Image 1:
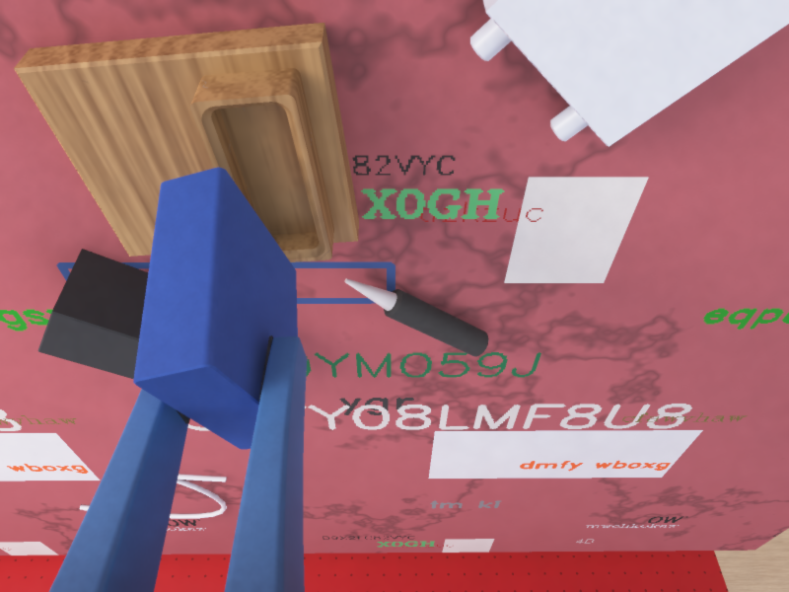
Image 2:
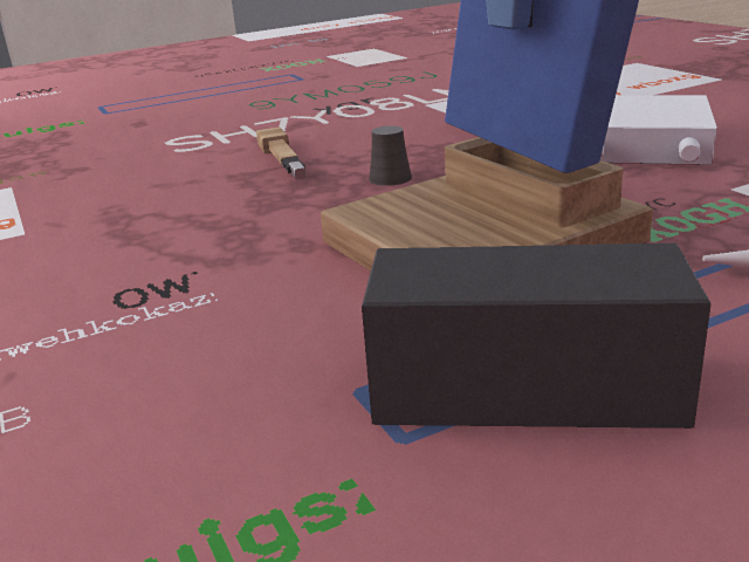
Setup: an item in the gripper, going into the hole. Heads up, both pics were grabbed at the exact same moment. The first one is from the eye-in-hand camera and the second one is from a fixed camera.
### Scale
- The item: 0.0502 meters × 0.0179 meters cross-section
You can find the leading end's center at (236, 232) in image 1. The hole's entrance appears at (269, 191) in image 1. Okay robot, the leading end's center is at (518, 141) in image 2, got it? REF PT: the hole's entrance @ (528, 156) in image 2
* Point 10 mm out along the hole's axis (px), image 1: (265, 214)

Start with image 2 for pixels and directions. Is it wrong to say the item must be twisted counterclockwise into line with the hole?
Yes

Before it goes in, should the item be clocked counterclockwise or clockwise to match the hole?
clockwise

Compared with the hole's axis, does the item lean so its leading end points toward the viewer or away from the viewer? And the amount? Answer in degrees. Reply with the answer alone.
Away, 3°

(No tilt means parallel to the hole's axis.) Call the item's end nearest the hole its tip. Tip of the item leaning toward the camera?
No
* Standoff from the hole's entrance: 9 mm

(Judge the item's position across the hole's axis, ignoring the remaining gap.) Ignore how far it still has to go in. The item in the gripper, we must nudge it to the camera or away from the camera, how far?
Away from the camera, 12 mm.

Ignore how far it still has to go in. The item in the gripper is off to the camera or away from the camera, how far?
To the camera, 12 mm.
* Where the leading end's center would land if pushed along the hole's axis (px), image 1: (241, 211)
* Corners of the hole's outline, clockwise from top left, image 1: (206, 114), (283, 108), (320, 252), (259, 256)
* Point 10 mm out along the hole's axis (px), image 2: (528, 127)
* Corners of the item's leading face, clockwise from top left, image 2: (443, 122), (478, 114), (600, 162), (566, 173)
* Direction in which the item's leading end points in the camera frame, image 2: [-0.08, 0.86, 0.51]
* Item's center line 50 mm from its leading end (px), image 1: (229, 394)
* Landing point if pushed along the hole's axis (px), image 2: (518, 168)

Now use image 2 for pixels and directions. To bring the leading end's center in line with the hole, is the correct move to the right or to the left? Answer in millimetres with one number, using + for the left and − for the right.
-3

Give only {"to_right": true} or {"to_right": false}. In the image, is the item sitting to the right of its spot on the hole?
{"to_right": false}

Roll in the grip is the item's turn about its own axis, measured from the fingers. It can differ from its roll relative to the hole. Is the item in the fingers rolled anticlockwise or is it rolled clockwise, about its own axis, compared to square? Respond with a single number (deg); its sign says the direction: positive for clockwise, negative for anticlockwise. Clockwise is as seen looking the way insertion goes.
-9

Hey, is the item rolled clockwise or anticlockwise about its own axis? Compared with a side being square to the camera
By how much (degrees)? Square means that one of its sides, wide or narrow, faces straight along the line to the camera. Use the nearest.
Clockwise, 36°
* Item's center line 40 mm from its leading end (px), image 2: (543, 9)

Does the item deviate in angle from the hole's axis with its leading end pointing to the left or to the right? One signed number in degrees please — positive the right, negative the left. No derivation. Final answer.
-9

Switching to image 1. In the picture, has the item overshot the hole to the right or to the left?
It has overshot to the left.

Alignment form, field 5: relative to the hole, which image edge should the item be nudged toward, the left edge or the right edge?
Right edge
